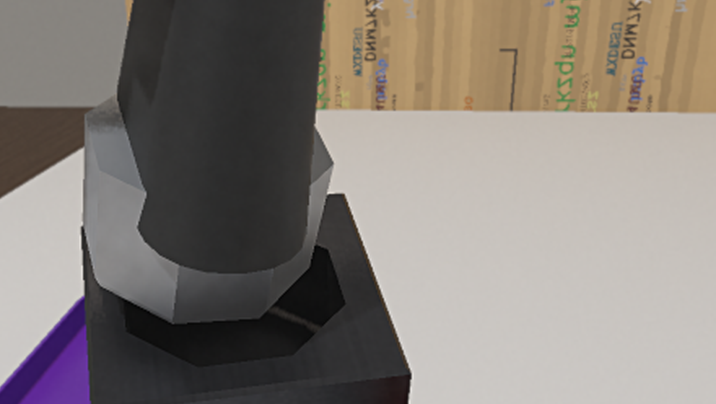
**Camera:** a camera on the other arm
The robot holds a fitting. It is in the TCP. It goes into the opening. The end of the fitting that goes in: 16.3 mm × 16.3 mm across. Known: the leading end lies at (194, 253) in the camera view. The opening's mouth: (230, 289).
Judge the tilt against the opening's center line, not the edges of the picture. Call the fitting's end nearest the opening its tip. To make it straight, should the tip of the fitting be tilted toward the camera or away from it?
The tip should be tilted 2° toward the camera.
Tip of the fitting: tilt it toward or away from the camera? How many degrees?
Toward, 2°
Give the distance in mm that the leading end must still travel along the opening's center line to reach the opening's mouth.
2.1 mm
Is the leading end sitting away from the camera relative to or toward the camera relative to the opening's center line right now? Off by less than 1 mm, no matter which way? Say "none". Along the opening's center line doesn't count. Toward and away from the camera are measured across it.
away
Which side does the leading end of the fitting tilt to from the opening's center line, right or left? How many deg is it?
left, 10°
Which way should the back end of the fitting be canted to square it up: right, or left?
It should be canted left.
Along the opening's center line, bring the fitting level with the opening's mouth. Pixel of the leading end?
(196, 274)
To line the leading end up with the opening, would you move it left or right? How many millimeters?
right, 2.6 mm
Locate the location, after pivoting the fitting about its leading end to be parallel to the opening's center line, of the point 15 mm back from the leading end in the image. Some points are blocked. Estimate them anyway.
(177, 65)
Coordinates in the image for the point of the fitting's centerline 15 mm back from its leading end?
(218, 68)
